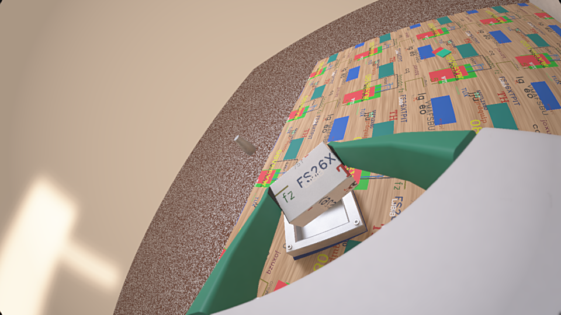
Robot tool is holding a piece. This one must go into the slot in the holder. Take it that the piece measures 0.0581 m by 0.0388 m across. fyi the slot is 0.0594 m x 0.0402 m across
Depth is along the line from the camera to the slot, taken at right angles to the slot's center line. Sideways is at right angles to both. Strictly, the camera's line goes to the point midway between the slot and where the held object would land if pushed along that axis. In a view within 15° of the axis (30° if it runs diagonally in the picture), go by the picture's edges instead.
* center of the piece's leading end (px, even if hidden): (319, 190)
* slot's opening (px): (318, 216)
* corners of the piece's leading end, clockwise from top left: (285, 193), (332, 155), (357, 185), (303, 226)
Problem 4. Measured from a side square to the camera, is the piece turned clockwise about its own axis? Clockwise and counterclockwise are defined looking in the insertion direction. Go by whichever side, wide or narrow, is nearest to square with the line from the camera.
yes
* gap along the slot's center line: 48.9 mm
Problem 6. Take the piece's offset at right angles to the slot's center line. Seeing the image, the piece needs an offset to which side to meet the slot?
The left
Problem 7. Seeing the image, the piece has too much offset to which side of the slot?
The right
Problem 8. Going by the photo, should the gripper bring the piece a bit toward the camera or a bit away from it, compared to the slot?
A bit away from the camera, 16.1 mm.
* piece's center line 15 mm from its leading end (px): (312, 185)
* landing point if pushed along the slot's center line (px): (338, 214)
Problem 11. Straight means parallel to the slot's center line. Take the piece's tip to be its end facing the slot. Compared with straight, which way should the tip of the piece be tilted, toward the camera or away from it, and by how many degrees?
Toward the camera, 15°
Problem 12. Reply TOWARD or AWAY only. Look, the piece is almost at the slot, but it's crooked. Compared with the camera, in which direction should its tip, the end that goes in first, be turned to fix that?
TOWARD
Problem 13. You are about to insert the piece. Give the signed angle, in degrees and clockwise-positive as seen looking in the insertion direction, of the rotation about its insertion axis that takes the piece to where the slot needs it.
+14°
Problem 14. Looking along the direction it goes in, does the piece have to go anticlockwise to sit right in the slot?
No
